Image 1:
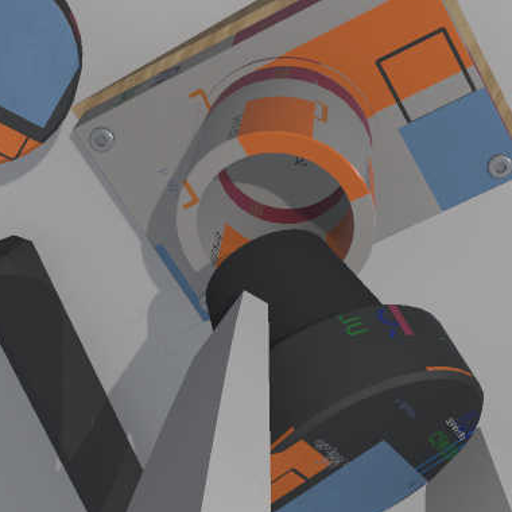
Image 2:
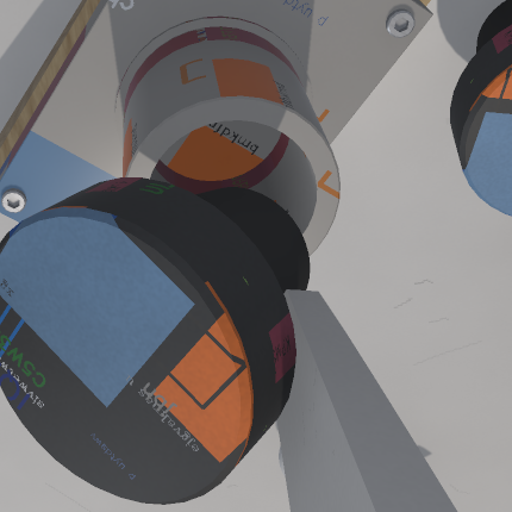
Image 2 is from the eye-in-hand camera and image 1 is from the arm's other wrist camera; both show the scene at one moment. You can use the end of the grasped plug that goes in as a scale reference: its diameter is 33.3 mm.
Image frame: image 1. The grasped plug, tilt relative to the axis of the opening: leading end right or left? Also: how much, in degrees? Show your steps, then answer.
Leading end at (268, 276)
30 mm back along its center line: (333, 399)
If it were straight, that would be at (255, 366)
The difference has a component of 84.1 px right
At about 5.78 px/mm, that's 84.1 / 5.78 = 14.6 mm
Its tail end leans asin(14.6 / 30) = 29° that way, so its leading end points left
So: 29 deg left

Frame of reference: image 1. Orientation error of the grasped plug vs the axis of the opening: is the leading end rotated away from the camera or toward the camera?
toward
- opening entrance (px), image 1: (275, 225)
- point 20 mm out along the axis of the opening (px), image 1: (268, 271)
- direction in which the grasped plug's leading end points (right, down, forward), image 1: [-0.43, -0.66, 0.62]
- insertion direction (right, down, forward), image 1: [0.00, -0.40, 0.92]
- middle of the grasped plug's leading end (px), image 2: (242, 256)
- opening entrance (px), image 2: (231, 200)
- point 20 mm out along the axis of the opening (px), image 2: (241, 251)
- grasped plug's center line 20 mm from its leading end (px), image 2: (185, 300)
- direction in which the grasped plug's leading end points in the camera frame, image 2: [0.55, -0.36, 0.75]
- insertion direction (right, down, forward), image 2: [0.00, -0.52, 0.85]
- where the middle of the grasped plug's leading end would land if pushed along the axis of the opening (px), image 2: (230, 199)
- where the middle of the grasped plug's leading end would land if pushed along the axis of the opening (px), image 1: (275, 225)
